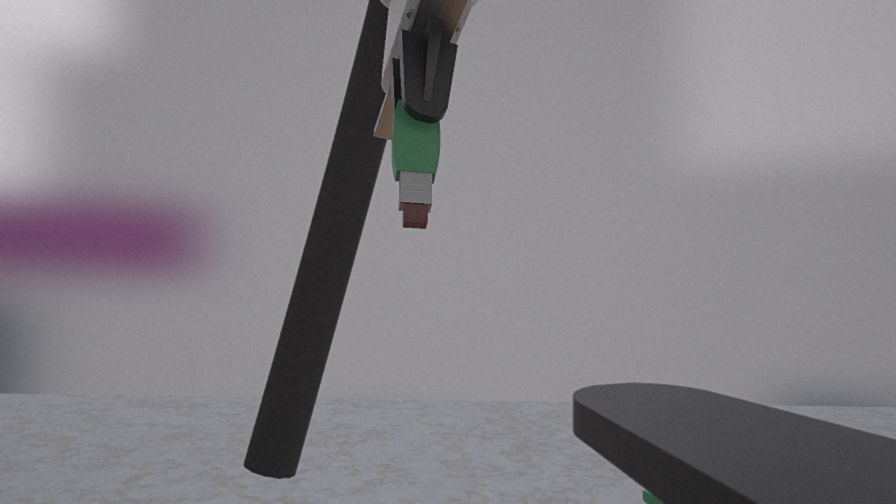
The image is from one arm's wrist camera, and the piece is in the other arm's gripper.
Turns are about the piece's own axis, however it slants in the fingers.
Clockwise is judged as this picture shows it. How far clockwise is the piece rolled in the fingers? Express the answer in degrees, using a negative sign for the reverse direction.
-10
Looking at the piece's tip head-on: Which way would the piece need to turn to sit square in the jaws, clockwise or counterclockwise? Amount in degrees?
Clockwise, 10 deg
